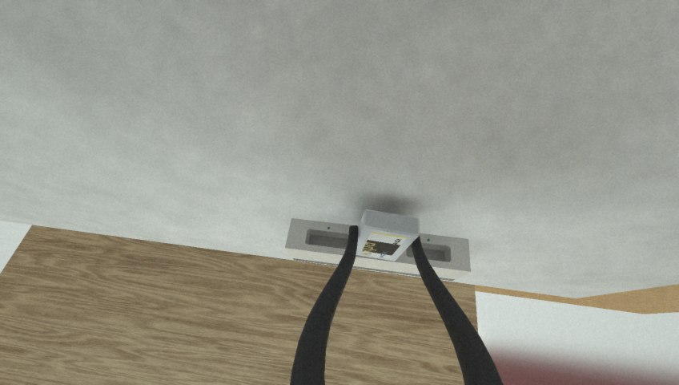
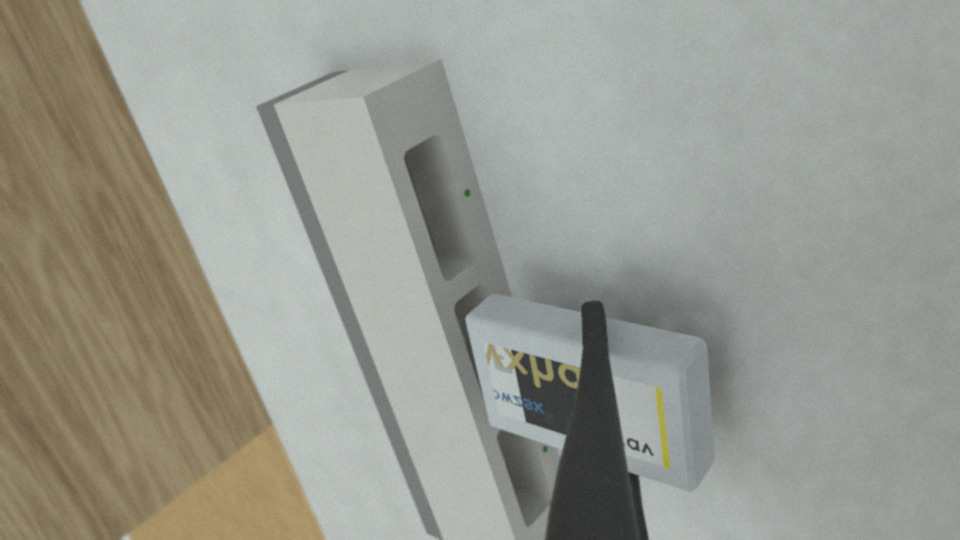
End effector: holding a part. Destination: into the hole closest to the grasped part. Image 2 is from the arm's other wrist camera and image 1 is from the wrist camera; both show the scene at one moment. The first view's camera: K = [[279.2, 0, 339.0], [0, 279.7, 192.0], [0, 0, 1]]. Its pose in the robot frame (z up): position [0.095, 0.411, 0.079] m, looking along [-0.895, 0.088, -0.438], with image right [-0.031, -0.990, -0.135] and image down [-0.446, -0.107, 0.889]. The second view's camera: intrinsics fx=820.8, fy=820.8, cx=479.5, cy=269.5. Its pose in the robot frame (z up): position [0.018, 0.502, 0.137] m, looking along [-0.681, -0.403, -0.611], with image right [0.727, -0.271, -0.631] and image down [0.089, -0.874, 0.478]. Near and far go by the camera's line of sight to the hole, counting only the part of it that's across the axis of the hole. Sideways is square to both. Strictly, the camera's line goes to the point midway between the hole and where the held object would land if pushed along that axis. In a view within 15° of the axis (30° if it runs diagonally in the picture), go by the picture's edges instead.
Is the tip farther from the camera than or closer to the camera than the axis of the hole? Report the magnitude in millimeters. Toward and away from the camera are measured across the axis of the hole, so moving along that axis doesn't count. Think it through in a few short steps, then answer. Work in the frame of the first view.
The first view: tip at (374, 250), hole at (376, 245)
The second view: tip at (489, 360), hole at (487, 349)
Let g be the gap along the axis, d the offset away from the first view's camera, and s the offset to the right in the first view
s ≈ -0.8 mm
In the first view it looks -4.6 mm out along the axis: 0.29 g + 0.96 d + 0.01 s = -4.6
In the second view it looks 1.2 mm out along the axis: 0.75 g + 0.58 d + 0.31 s = 1.2
Solving: g = 7.3 mm, d = -7.0 mm
Final answer: Closer, 7.0 mm
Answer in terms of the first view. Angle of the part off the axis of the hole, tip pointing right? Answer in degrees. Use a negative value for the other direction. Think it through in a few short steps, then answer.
Tip at (374, 250)
50 mm back along its center line: (389, 225)
If it were straight, that would be at (380, 229)
The difference has a component of 7.6 px right
At about 1.66 px/mm, that's 7.6 / 1.66 = 4.6 mm
Its tail end leans asin(4.6 / 50) = 5° that way, so its tip points left
Final answer: -5
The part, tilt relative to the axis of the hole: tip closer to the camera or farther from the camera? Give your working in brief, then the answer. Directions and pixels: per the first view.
If it were straight, the part would be seen about 16° from end-on
It's seen about 21° from end-on
Its tail end leans 21 - 16 = 5° farther from the camera, so its tip points closer to the camera
Final answer: Closer
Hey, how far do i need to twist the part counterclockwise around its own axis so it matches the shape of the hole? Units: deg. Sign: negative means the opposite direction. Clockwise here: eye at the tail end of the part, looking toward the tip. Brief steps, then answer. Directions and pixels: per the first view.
Across its tip, its midline runs from (353, 247) to (394, 253)
Matched to the hole, that would run from (353, 247) to (394, 253)
So it's rolled about 0°
Final answer: 0
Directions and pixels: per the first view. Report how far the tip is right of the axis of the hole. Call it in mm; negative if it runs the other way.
-0.8
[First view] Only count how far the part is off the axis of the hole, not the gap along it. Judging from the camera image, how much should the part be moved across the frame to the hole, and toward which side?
0.8 mm toward the right
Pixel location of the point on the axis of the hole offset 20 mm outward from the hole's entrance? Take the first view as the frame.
(379, 237)
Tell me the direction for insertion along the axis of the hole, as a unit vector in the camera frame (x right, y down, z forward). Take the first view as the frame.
[0.03, 0.45, 0.89]
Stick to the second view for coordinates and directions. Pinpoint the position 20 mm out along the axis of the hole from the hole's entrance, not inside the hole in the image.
(546, 361)
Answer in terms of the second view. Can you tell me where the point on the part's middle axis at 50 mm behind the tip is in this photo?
(674, 411)
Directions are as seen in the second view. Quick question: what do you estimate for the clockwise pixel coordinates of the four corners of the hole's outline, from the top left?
(452, 305), (484, 279), (518, 388), (489, 416)
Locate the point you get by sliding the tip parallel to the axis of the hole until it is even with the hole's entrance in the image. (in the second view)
(468, 355)
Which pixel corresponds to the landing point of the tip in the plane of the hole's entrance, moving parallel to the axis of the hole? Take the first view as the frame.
(373, 252)
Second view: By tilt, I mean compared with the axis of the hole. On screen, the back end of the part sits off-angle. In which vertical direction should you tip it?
Up
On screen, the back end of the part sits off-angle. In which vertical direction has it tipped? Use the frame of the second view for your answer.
Down
